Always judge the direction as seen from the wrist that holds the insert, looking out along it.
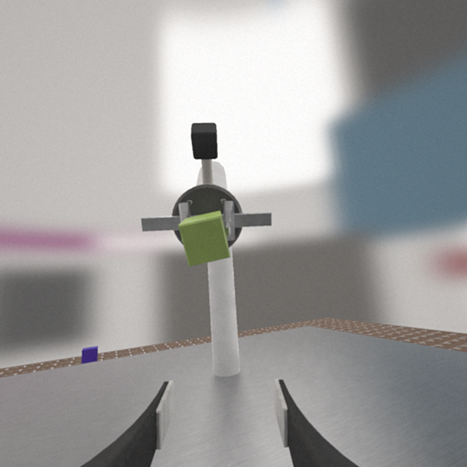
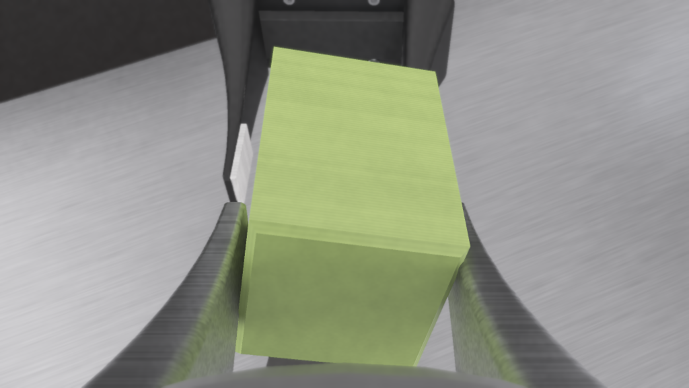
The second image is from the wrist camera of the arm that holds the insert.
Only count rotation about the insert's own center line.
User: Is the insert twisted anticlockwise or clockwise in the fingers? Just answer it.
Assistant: clockwise
